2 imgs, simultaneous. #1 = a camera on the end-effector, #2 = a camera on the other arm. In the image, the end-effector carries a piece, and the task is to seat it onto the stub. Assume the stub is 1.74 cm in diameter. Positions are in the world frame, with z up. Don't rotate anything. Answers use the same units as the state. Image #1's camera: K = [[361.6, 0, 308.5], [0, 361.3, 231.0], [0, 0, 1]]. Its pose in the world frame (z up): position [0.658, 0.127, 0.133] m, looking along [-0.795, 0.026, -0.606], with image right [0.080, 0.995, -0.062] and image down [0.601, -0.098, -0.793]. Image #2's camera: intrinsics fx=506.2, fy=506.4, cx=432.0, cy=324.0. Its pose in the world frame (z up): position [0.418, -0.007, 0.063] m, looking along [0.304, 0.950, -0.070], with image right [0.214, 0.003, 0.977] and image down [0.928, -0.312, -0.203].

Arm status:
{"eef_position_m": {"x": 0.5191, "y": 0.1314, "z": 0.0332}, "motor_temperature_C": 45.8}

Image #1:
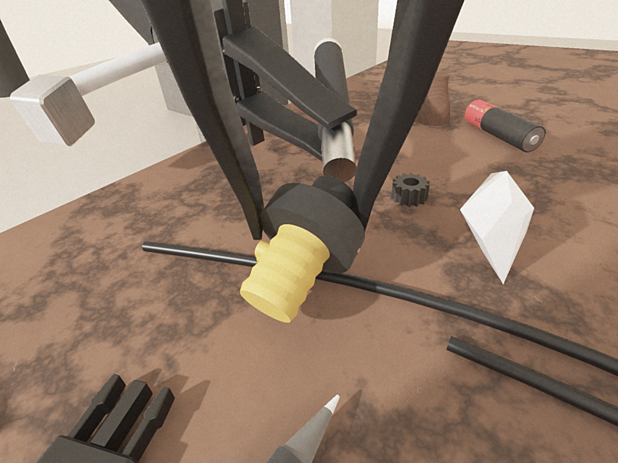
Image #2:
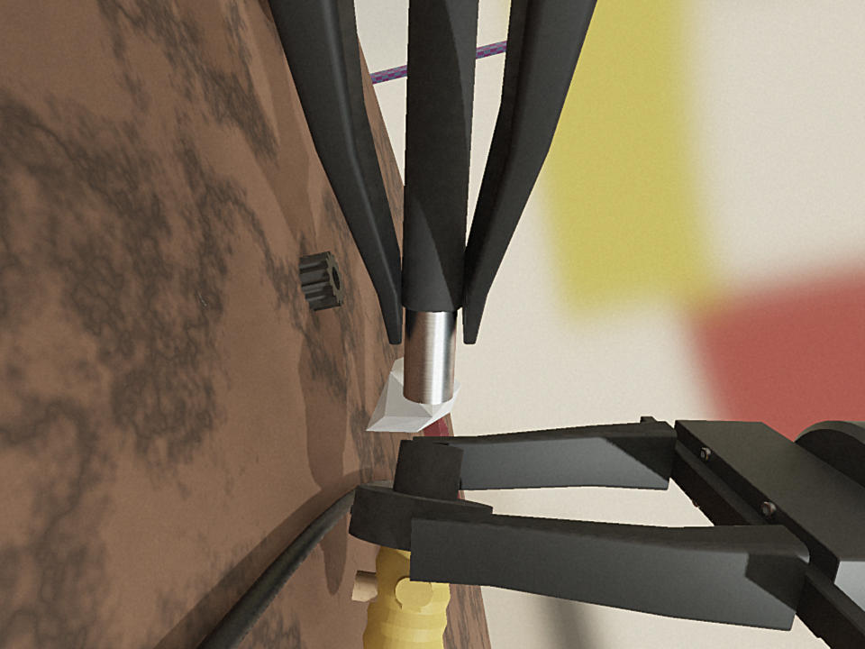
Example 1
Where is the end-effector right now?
{"x": 0.5191, "y": 0.1314, "z": 0.0332}
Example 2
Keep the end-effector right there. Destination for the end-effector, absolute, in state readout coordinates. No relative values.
{"x": 0.5191, "y": 0.1314, "z": 0.0332}
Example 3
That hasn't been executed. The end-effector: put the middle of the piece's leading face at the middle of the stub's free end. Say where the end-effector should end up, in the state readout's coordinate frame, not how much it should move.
{"x": 0.5025, "y": 0.1363, "z": 0.0354}
